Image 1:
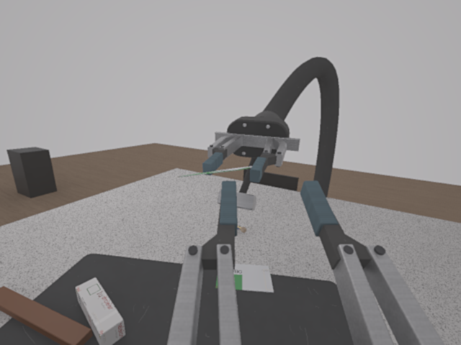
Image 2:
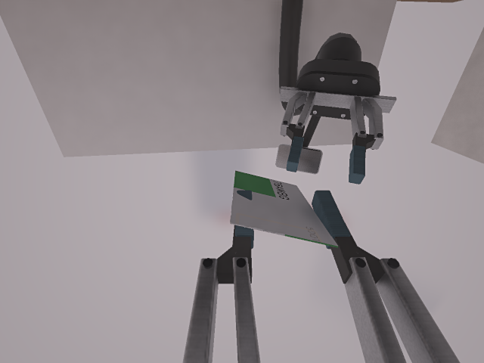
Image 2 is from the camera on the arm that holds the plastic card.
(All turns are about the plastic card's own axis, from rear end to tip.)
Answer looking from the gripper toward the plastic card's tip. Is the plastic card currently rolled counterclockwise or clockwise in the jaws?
Clockwise
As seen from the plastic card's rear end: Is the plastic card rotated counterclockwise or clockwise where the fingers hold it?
Clockwise
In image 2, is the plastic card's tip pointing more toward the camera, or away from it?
Away
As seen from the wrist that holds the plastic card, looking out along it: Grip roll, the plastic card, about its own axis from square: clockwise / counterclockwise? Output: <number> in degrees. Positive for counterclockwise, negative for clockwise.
-14
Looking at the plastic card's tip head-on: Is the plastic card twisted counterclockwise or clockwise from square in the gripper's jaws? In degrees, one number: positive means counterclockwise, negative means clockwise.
14
